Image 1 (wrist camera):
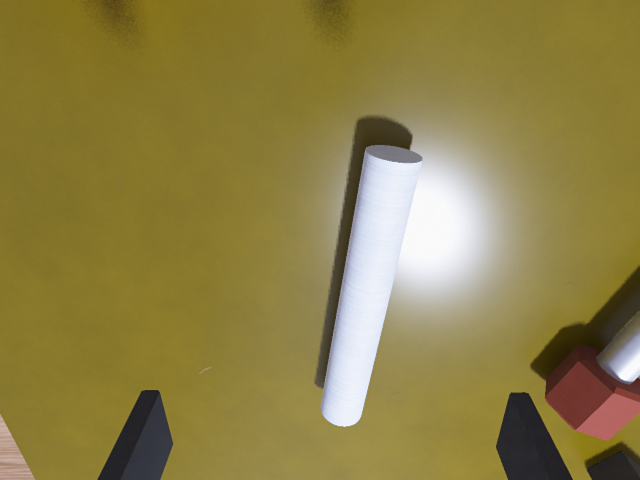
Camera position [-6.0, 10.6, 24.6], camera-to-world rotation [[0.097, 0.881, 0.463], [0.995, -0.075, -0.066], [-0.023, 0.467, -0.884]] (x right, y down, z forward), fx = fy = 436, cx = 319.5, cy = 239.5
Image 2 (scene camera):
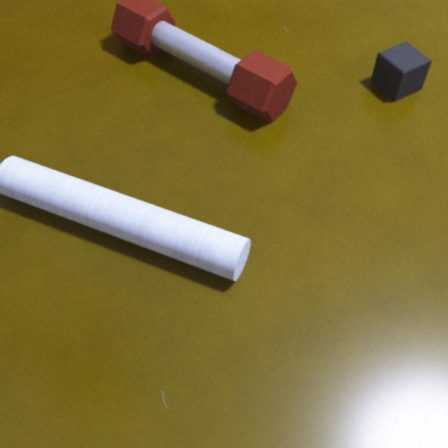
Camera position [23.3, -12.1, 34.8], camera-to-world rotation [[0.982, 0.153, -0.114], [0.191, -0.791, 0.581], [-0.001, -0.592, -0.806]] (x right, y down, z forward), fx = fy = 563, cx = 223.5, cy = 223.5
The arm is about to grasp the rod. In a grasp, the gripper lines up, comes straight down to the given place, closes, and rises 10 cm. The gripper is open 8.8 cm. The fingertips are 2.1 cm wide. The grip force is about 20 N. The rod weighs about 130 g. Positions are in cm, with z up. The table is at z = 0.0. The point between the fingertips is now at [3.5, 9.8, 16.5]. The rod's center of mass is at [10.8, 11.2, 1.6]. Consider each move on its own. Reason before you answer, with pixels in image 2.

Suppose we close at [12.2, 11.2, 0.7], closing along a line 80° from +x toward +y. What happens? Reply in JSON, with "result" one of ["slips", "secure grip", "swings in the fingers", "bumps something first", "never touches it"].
Open fingertips: [112, 271] and [163, 183]
Their height above the table: 0.7 cm
Way in: clear.
The fingers overlap it by 2.4 cm from their tips.
Width at the pads: 3.0 cm
Once gripped, the pads press on it head-on.
Weight: about 130 g
Center of mass: [119, 215], 1.4 cm horizontally from the middle of where it's gripped
The pads can hold that.
Answer: {"result": "secure grip"}

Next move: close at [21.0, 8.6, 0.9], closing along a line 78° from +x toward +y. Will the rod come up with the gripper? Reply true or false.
Open fingertips: [223, 324] and [270, 225]
Their height above the table: 0.9 cm
Way in: clear.
The fingers overlap it by 2.2 cm from their tips.
Width at the pads: 3.0 cm
Once gripped, the pads press on it head-on.
Weight: about 130 g
Center of mass: [119, 215], 9.8 cm horizontally from the middle of where it's gripped
The pads can hold that.
Answer: true

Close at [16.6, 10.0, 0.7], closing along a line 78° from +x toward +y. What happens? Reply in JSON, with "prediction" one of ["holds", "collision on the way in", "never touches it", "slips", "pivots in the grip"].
Open fingertips: [165, 296] and [217, 204]
Their height above the table: 0.7 cm
Way in: clear.
The fingers overlap it by 2.5 cm from their tips.
Width at the pads: 3.0 cm
Once gripped, the pads press on it head-on.
Weight: about 130 g
Center of mass: [119, 215], 5.9 cm horizontally from the middle of where it's gripped
The pads can hold that.
Answer: {"prediction": "holds"}

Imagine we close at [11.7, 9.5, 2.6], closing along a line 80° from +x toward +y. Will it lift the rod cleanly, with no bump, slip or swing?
Open fingertips: [90, 276] and [148, 182]
Their height above the table: 2.6 cm
Way in: clear.
The fingers overlap it by 0.5 cm from their tips.
They meet a corner or a slope.
That's too steep for friction to hold.
Answer: No.
